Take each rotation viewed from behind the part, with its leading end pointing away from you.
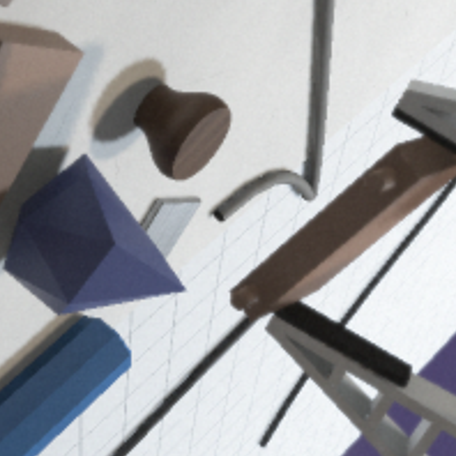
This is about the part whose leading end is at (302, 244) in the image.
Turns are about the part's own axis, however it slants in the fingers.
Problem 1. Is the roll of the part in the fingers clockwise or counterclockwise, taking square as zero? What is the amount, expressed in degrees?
Counterclockwise, 17 degrees
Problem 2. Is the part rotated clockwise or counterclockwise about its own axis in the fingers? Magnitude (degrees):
Counterclockwise, 17 degrees
